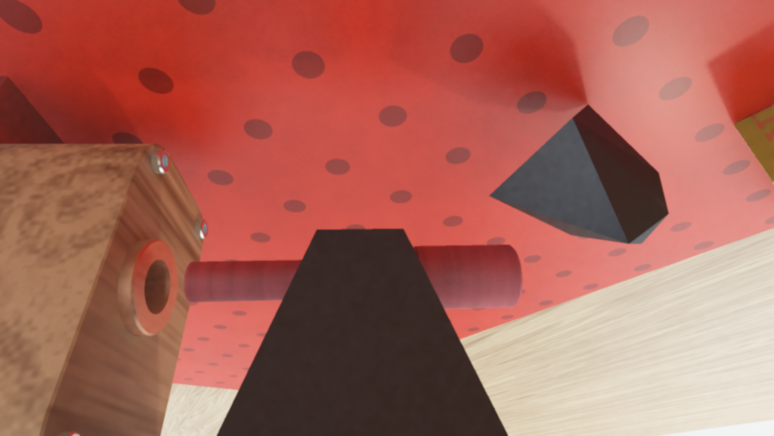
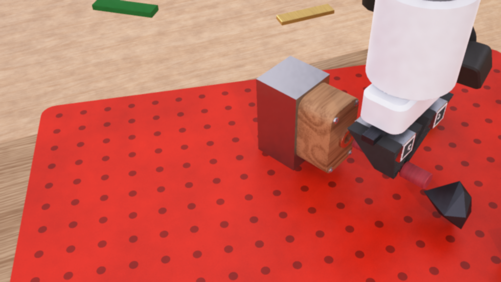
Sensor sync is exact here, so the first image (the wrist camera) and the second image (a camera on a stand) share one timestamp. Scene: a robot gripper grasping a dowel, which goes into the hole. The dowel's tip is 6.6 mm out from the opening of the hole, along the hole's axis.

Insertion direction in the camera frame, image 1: [-1.00, 0.01, -0.06]
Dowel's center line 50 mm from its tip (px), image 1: (433, 277)
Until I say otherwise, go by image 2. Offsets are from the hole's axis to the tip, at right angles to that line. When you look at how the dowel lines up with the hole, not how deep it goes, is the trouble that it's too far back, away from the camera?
Yes
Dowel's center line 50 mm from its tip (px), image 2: (408, 171)
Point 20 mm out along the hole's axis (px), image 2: (368, 148)
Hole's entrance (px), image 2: (348, 138)
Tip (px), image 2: (354, 142)
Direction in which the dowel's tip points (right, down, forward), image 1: [-1.00, 0.01, -0.06]
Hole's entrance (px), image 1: (158, 286)
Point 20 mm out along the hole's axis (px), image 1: (258, 284)
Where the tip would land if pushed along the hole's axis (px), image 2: (348, 138)
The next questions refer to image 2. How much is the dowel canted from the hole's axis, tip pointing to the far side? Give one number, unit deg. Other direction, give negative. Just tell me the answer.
0.0
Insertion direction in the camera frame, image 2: [-0.73, -0.45, 0.51]
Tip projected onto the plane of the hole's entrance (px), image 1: (159, 282)
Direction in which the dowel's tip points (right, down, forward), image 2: [-0.73, -0.45, 0.51]
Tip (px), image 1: (192, 281)
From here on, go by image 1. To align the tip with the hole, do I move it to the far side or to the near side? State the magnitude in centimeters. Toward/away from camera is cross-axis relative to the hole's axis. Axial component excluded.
Near side, 0.03 cm
